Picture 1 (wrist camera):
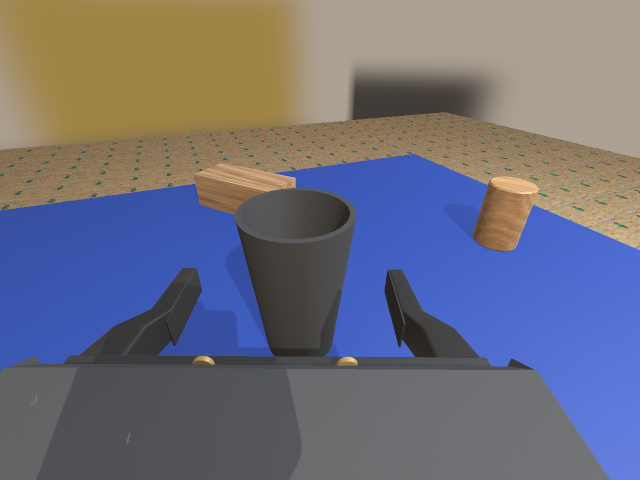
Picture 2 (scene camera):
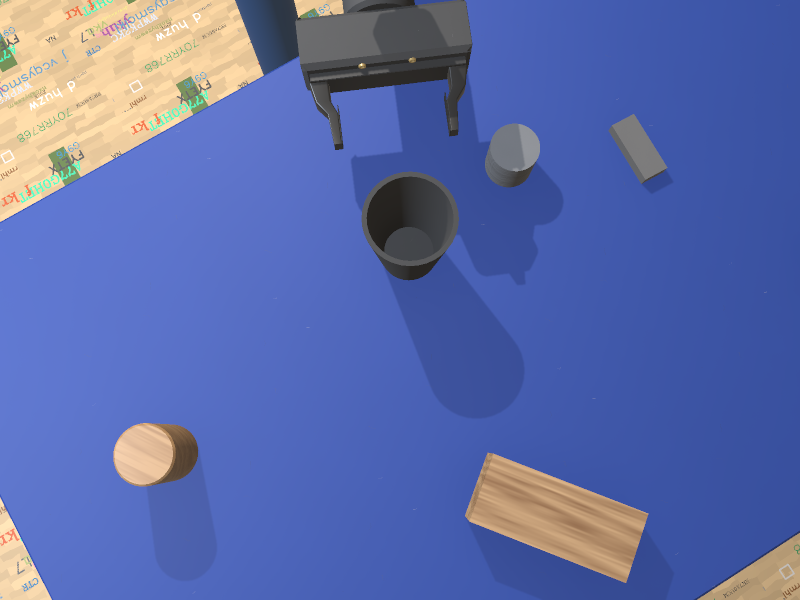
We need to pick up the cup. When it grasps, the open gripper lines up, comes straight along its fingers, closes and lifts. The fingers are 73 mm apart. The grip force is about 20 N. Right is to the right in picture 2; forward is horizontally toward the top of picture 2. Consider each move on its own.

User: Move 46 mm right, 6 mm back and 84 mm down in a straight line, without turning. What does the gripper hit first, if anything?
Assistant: The cylinder

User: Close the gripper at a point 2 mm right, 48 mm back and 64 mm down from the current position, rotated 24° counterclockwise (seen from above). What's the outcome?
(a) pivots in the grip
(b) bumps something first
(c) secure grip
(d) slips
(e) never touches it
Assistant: c

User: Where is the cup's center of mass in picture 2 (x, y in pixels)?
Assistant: (409, 236)
